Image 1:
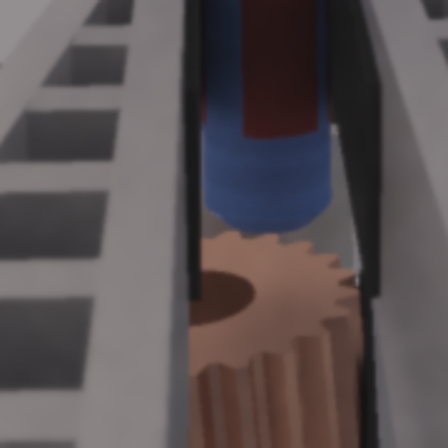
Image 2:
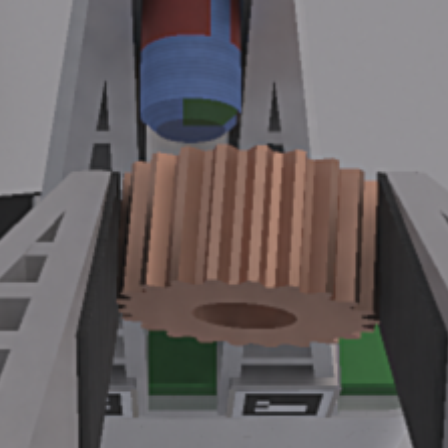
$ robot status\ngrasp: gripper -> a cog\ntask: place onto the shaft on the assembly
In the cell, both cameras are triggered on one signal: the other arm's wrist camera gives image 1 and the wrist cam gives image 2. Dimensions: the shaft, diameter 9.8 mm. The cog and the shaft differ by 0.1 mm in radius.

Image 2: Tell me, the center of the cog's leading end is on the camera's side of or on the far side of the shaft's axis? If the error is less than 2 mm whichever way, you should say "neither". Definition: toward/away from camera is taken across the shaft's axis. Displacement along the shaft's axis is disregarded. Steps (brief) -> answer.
Leading end at (252, 190), shaft at (190, 131)
Gap along the axis ≈ 5.0 mm
Pushed straight on, it lands at (252, 142)
Its miss has a component of 12.0 px away from the camera
Scale that way ≈ 3.55 px/mm
Offset = 12.0 / 3.55 = 3.4 mm
Answer: Far side
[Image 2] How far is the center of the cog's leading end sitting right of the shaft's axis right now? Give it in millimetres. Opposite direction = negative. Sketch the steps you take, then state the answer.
Leading end at (252, 190), shaft at (190, 131)
Gap along the axis ≈ 5.0 mm
Pushed straight on, it lands at (252, 142)
Its miss has a component of 61.0 px right
Scale that way ≈ 10.24 px/mm
Offset = 61.0 / 10.24 = 6.0 mm
Answer: 6.0
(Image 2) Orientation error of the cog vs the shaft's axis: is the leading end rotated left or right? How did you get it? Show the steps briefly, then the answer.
Leading end at (252, 190)
10 mm back along its center line: (246, 290)
If it were straight, that would be at (254, 290)
The difference has a component of 8.2 px left
At about 10.48 px/mm, that's 8.2 / 10.48 = 0.8 mm
Its tail end leans asin(0.8 / 10) = 5° that way, so its leading end points right
Answer: Right
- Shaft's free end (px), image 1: (267, 217)
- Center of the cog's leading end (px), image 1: (189, 297)
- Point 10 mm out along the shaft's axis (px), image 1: (269, 340)
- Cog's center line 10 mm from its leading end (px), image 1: (202, 421)
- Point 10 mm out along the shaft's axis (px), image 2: (191, 230)
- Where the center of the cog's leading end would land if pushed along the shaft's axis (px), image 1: (188, 234)
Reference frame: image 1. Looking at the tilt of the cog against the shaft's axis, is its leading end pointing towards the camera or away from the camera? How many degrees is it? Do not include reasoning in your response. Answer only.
1° towards
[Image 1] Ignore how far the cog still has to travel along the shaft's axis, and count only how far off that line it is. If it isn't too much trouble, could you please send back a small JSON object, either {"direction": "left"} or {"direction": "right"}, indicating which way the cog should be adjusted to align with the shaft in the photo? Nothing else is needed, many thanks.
{"direction": "right"}
